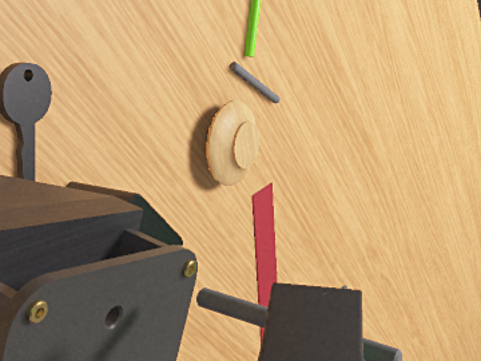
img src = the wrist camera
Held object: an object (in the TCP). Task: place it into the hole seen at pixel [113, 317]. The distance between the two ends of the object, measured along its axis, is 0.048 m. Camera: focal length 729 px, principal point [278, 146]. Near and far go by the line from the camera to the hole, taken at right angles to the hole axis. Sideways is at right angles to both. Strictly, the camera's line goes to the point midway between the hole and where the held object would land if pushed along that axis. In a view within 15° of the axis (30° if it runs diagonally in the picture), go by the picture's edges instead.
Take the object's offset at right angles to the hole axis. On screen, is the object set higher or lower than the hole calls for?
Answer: higher
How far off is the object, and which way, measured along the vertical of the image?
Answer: 12.6 mm toward the top
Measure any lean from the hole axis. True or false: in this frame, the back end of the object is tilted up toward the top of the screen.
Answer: True
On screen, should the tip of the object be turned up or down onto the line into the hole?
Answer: up
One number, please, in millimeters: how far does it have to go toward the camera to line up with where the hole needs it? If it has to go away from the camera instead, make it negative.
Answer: +9.9 mm
